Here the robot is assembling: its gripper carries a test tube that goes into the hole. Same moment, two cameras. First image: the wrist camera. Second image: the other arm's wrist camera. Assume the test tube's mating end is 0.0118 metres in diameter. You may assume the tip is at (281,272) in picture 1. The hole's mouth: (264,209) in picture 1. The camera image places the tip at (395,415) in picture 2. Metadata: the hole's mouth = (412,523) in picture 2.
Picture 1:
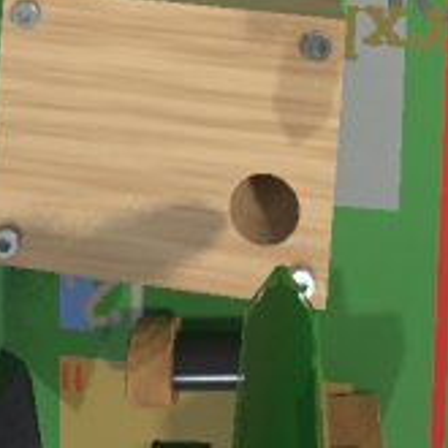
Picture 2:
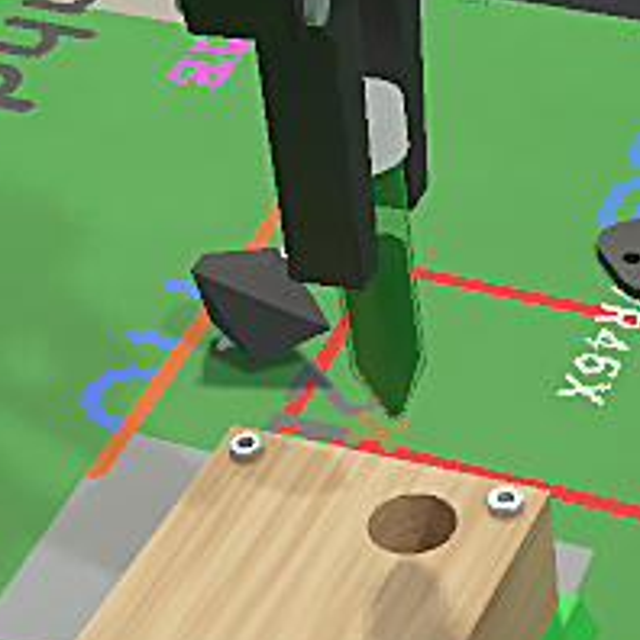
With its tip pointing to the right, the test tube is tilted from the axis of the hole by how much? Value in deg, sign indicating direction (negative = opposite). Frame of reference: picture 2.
0
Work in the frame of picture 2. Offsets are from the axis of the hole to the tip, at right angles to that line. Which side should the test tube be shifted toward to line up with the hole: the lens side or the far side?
the lens side
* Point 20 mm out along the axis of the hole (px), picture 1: (259,285)
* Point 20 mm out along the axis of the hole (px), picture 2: (399,430)
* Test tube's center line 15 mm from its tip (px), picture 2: (384,340)
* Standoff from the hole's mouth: 19.5 mm
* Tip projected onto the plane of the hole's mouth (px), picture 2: (408,505)
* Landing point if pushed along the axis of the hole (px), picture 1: (283,200)
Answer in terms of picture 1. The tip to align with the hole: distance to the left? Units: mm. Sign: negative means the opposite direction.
3.8
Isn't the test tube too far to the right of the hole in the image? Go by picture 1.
Yes
